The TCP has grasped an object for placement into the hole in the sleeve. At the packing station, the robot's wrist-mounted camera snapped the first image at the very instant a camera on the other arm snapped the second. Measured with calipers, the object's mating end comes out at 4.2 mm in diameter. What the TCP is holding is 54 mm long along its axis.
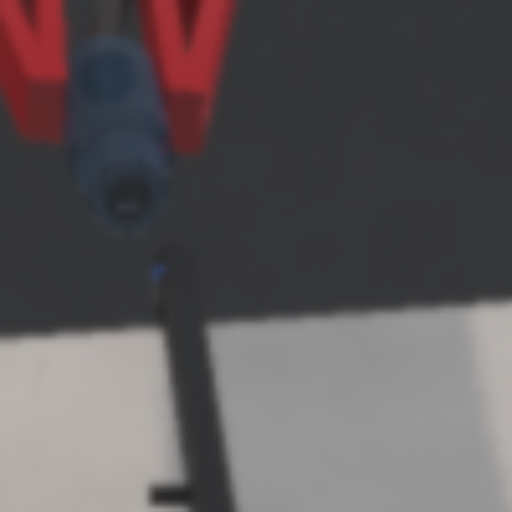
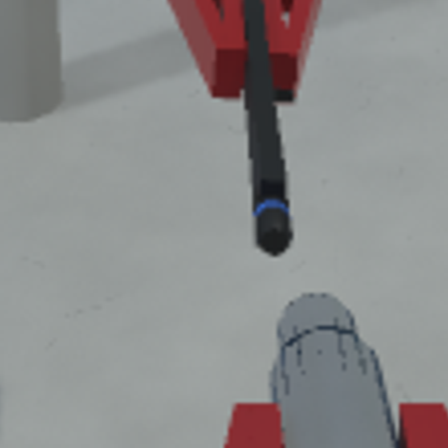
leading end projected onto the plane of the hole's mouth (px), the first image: (159, 187)
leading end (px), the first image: (174, 258)
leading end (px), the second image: (274, 242)
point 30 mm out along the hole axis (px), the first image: (164, 404)
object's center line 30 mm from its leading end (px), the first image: (209, 493)
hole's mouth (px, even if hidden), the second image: (316, 329)
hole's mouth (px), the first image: (128, 198)
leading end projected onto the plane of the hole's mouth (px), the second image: (286, 316)

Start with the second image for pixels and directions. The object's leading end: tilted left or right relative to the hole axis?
left

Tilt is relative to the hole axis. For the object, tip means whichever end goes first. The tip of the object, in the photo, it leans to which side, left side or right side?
left

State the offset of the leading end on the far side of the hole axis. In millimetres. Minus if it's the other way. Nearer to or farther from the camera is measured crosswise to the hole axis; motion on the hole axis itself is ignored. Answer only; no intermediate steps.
-2
